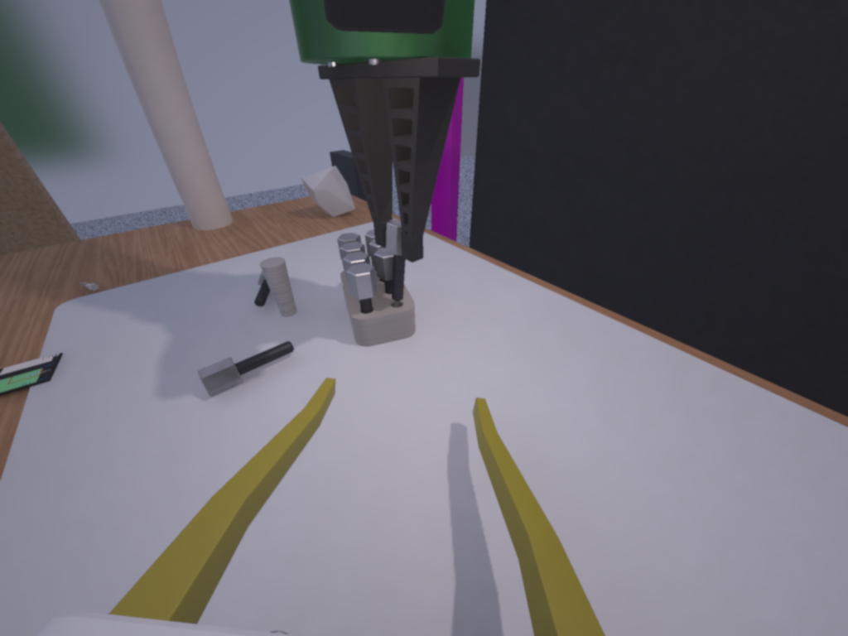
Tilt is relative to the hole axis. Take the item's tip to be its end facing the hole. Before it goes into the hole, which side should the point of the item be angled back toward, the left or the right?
It should be angled back toward the right.

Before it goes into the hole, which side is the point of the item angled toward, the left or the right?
It's angled toward the left.

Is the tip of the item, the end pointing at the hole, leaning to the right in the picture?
No

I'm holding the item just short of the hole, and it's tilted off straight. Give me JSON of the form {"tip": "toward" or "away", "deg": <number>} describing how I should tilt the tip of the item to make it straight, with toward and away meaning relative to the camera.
{"tip": "away", "deg": 5}
